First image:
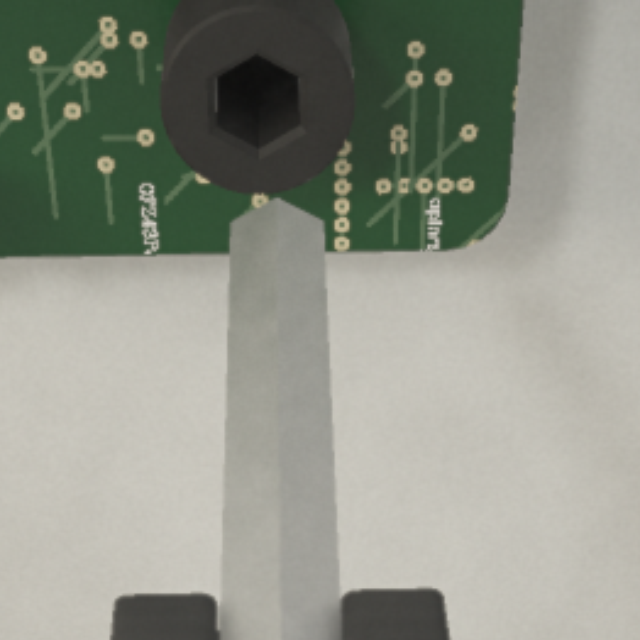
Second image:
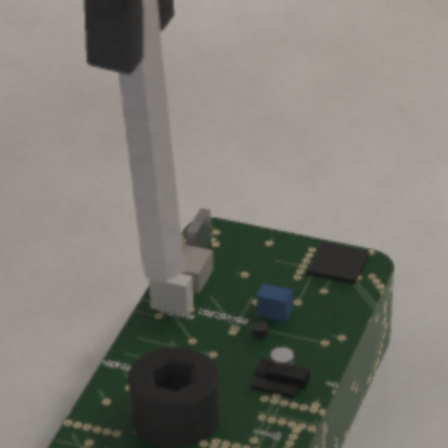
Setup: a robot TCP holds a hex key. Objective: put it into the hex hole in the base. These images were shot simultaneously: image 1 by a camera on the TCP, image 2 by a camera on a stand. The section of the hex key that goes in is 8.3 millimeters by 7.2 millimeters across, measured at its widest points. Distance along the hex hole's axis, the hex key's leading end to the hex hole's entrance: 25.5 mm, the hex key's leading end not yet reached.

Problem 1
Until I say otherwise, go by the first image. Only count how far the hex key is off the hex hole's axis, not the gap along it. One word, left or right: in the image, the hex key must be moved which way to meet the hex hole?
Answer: left
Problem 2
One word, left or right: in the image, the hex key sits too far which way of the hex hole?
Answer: right
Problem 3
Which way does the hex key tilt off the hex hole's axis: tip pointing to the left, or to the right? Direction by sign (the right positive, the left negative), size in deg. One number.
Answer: 0
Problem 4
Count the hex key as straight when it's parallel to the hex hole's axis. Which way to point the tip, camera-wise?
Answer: Away from the camera.
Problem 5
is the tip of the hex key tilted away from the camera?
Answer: no
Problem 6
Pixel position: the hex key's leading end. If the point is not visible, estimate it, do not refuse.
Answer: x=277, y=242
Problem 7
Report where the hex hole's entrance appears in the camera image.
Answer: x=257, y=105
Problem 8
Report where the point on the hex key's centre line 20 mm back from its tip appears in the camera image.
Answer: x=279, y=391
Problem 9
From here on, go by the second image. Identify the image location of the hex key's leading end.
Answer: x=163, y=269
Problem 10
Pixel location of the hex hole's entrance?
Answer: x=173, y=374
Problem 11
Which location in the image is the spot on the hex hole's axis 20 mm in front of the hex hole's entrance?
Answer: x=168, y=289
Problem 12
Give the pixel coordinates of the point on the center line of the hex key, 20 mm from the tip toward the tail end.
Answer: x=152, y=172
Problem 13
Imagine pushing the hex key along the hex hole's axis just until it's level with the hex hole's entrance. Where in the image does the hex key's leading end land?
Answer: x=170, y=379
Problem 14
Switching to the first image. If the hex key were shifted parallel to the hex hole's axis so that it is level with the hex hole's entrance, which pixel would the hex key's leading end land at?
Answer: x=275, y=104
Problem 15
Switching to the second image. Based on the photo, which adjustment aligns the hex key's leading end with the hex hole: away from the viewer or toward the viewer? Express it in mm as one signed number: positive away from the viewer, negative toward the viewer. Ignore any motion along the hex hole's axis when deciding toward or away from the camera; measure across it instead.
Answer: 1
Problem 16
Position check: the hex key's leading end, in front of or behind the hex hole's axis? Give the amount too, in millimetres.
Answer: 1 mm in front
